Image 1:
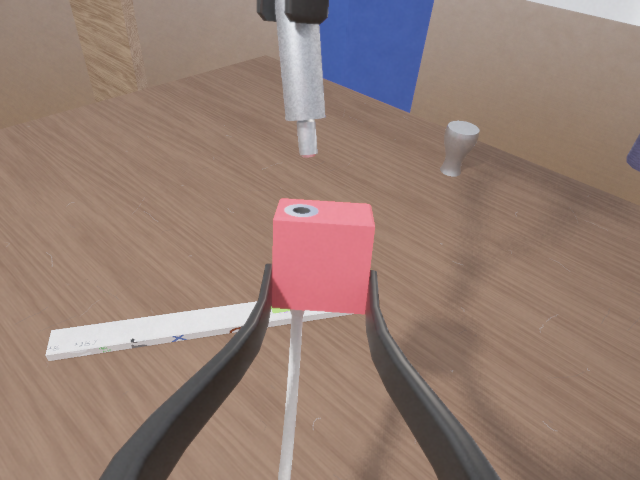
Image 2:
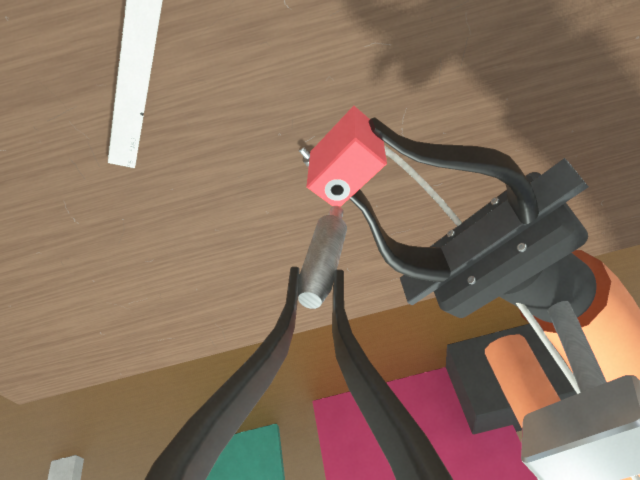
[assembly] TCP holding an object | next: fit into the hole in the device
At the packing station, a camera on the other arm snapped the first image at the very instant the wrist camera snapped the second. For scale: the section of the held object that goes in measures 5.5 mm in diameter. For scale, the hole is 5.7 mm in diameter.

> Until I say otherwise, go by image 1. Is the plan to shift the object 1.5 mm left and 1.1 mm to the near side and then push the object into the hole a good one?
No. Tilt the object's tail end 7.3° right and 6.6° to the near side, pivoting on its tip. Then make that move, and slide it straight in.
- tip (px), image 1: (308, 156)
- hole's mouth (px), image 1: (301, 210)
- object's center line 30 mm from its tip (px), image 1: (299, 48)
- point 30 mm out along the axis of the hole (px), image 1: (305, 113)
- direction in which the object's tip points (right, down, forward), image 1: [0.08, 0.94, 0.33]
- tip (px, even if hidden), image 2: (337, 209)
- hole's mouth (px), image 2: (337, 190)
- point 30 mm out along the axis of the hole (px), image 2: (336, 233)
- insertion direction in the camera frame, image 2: [0.04, -0.63, 0.77]
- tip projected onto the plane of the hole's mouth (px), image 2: (337, 186)
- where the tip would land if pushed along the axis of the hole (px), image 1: (306, 209)
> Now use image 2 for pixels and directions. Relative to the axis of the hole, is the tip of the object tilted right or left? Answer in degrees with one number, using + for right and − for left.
9.7
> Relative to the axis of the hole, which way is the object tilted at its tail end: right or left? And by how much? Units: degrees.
left, 9.7°
